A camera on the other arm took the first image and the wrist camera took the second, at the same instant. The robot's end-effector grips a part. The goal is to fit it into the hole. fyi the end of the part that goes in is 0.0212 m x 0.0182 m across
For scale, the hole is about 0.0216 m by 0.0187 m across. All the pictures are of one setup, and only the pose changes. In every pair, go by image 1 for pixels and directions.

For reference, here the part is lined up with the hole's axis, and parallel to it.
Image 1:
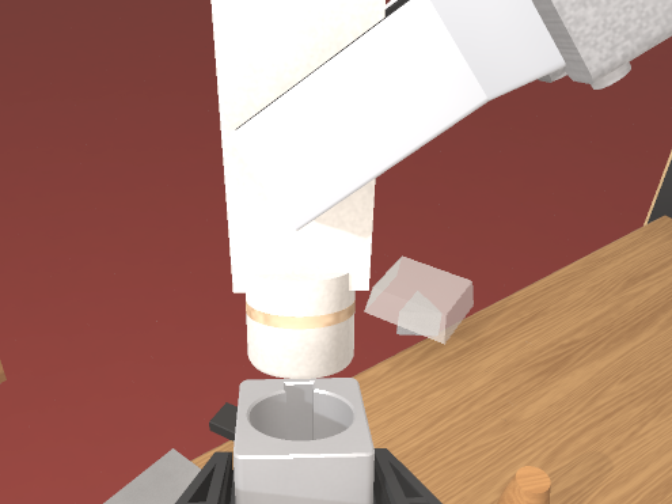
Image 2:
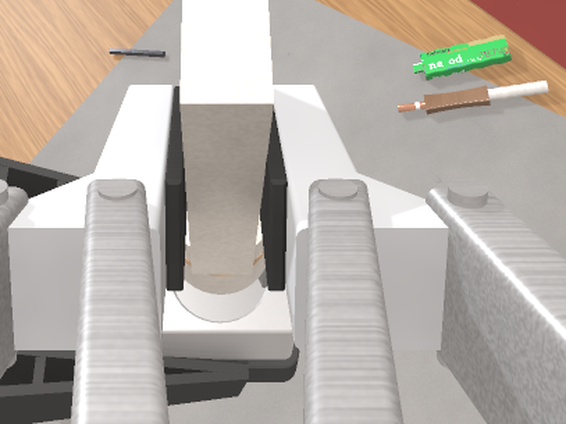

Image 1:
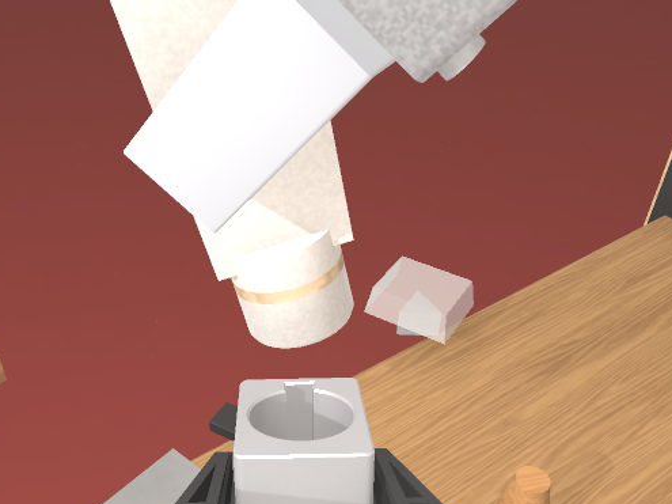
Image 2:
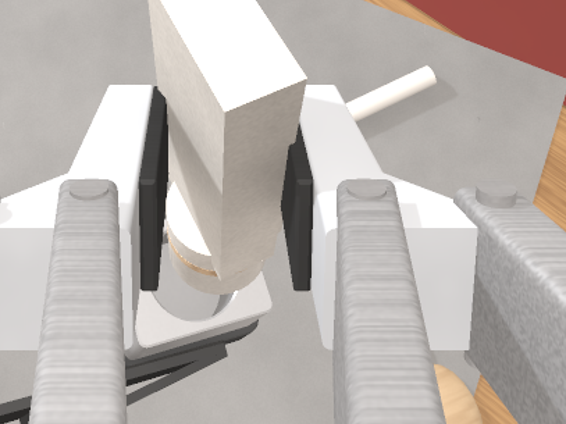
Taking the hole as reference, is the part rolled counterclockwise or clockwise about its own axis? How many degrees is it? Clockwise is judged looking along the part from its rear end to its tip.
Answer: Counterclockwise, 7°
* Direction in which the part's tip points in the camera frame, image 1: [0.25, 0.81, 0.53]
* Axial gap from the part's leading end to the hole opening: 18.2 mm

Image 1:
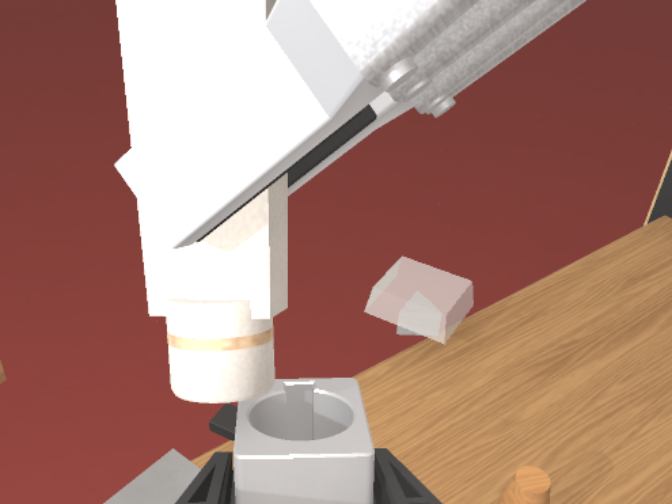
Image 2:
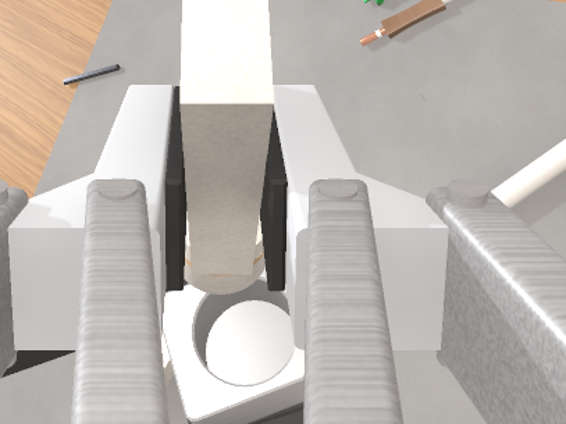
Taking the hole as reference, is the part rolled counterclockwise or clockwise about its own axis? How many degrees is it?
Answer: Clockwise, 17°
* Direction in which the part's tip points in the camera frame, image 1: [0.03, 0.98, 0.20]
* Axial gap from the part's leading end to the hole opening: 4.9 mm

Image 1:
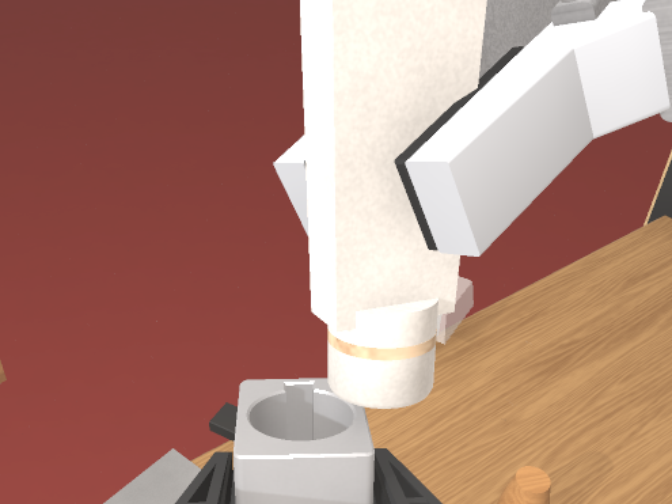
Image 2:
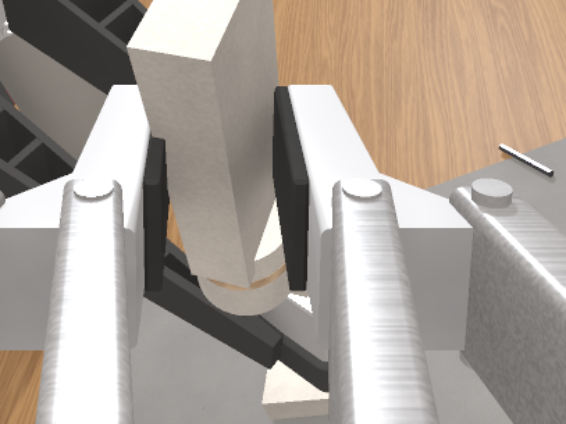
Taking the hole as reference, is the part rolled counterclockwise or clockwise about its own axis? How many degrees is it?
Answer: Counterclockwise, 21°
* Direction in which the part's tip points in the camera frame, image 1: [0.02, 0.93, 0.37]
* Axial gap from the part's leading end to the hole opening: 5.4 mm

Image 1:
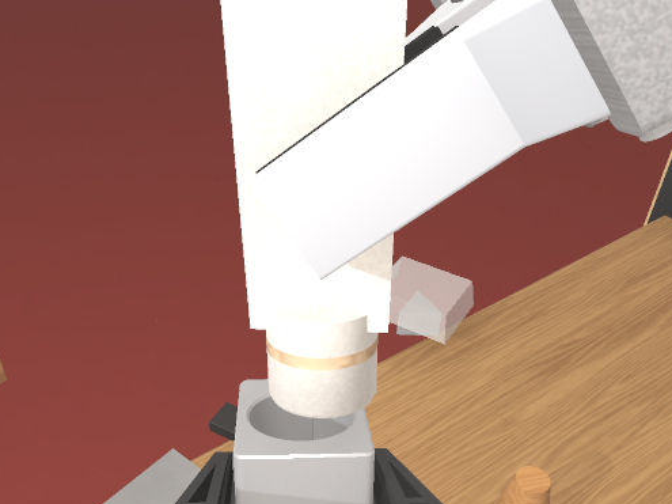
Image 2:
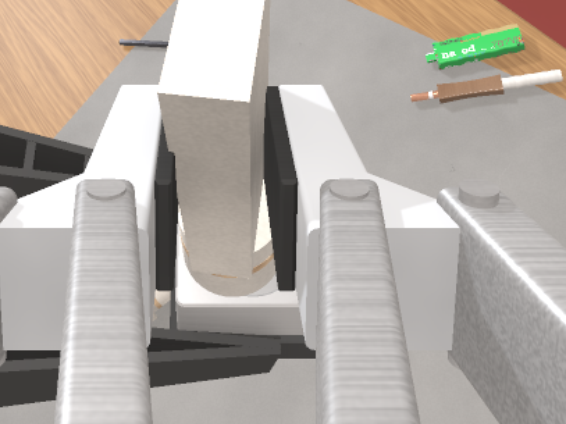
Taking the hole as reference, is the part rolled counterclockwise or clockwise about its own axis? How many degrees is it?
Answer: Clockwise, 9°
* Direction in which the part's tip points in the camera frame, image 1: [0.03, 0.91, 0.41]
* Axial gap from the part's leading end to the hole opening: 6.0 mm

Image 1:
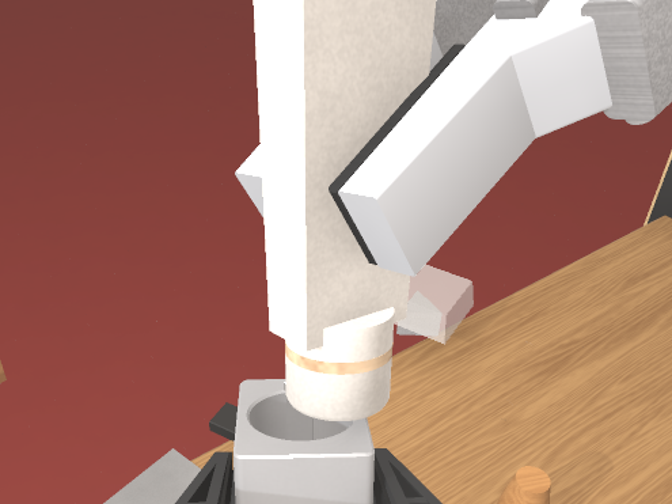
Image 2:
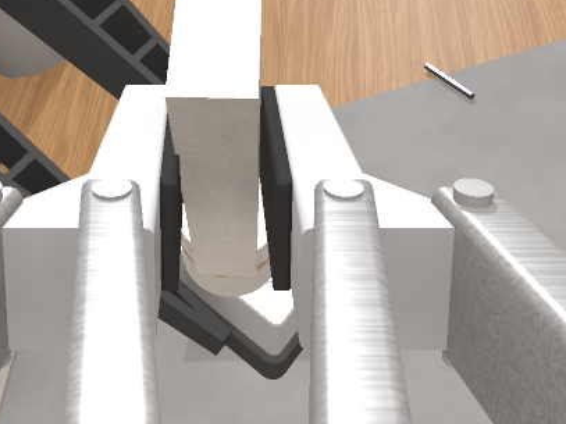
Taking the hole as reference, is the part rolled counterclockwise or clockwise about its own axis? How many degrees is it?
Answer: Counterclockwise, 36°
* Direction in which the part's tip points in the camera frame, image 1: [0.00, 0.92, 0.40]
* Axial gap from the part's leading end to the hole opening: 3.3 mm
